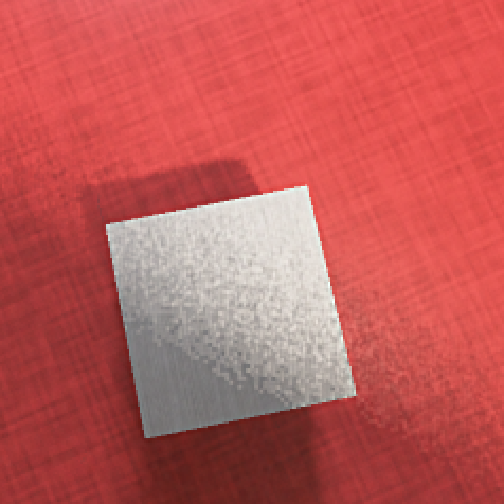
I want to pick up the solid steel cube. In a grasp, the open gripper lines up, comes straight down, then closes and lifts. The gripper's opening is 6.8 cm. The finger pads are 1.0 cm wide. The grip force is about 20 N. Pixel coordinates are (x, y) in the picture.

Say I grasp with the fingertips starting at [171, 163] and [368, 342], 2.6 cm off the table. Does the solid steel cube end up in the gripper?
No.
